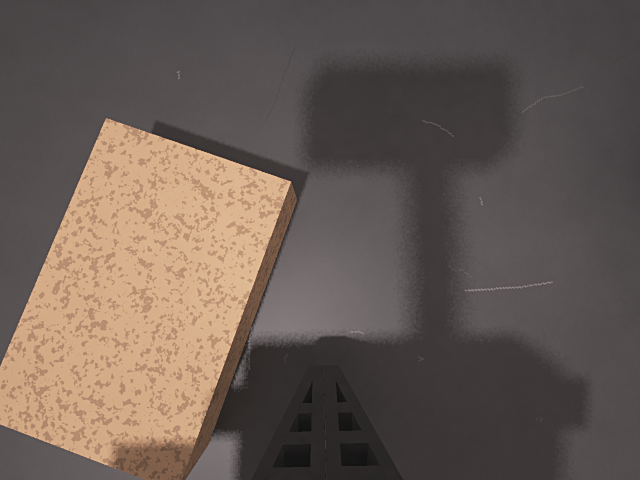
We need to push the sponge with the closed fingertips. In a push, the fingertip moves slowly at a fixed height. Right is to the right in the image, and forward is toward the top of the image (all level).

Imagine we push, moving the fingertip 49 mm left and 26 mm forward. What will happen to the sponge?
It slides along with almost no turn.
